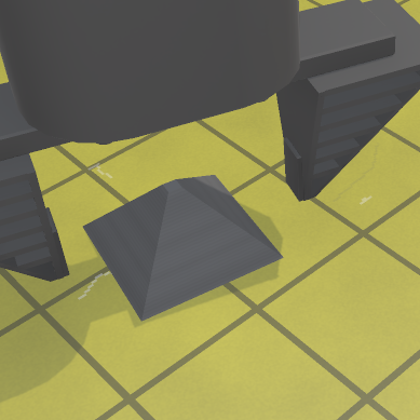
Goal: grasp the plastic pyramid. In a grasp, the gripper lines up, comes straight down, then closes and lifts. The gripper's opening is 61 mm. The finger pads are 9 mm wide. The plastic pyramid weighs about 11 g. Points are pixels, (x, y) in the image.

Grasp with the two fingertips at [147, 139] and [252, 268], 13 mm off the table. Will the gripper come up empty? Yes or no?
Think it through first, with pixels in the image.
Way in: clear.
The fingers overlap it by 7 mm from their tips.
They meet a corner or a slope.
That's too steep for friction to hold.
Answer: Yes
